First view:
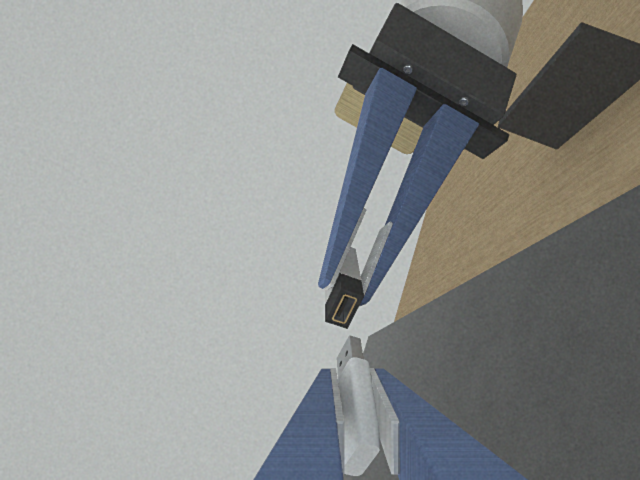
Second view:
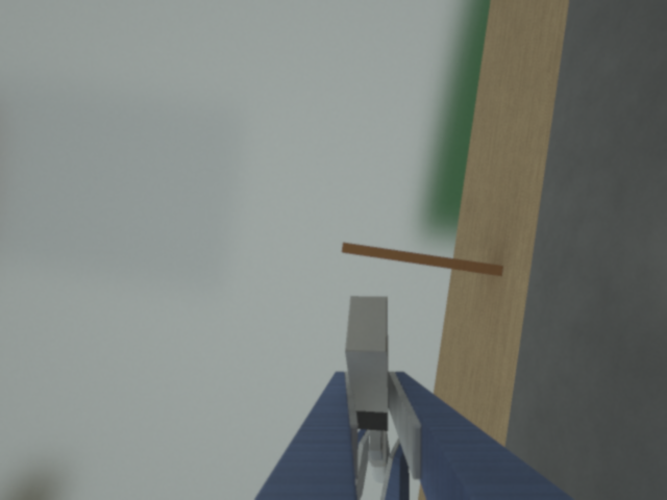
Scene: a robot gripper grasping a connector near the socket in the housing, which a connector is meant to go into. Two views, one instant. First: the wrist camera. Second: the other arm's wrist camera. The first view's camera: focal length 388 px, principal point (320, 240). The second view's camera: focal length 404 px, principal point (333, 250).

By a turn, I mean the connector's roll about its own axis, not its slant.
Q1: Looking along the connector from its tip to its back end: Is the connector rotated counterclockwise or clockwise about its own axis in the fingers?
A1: counterclockwise
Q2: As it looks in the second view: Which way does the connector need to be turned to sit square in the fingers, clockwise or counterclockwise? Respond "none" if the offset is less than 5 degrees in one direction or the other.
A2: clockwise
